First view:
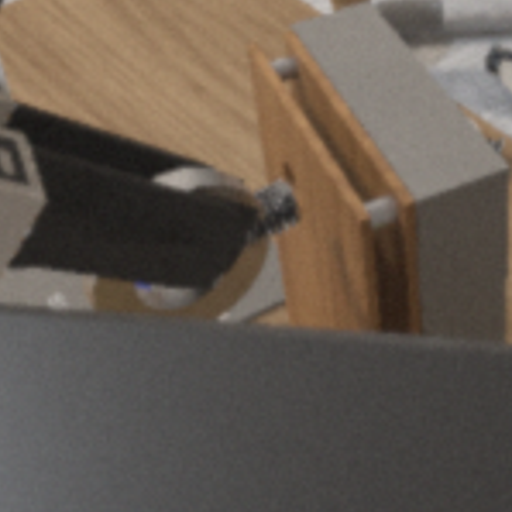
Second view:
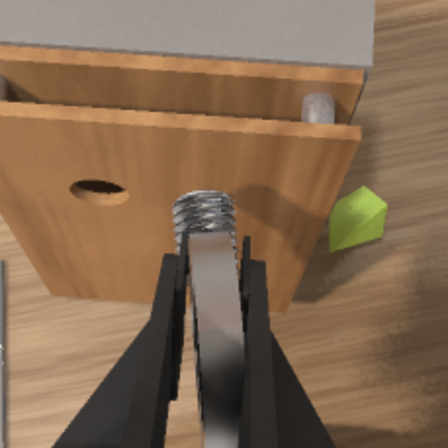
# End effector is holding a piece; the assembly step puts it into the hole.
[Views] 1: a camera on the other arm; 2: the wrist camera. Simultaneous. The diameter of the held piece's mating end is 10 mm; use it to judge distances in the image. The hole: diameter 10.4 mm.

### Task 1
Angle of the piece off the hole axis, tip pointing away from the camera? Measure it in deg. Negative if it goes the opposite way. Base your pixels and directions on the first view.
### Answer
5
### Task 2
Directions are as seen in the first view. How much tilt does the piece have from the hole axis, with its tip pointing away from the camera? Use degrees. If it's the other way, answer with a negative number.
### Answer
5
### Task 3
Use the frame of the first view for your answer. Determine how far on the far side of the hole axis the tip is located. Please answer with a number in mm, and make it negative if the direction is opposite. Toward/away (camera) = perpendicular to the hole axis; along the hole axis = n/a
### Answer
-22.5
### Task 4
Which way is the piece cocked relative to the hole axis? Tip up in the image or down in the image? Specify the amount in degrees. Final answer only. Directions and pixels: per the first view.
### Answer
up, 7 degrees
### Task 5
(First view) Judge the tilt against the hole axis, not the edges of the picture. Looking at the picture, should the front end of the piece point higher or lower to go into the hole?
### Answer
lower
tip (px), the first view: (290, 201)
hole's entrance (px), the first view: (291, 183)
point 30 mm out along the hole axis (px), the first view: (158, 229)
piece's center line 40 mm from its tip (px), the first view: (103, 294)
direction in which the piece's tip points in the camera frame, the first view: [0.84, -0.38, 0.38]
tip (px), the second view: (203, 201)
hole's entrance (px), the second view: (99, 192)
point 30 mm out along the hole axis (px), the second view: (82, 361)
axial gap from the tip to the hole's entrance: 6.0 mm
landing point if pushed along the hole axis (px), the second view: (205, 165)
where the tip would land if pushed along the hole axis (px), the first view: (318, 191)
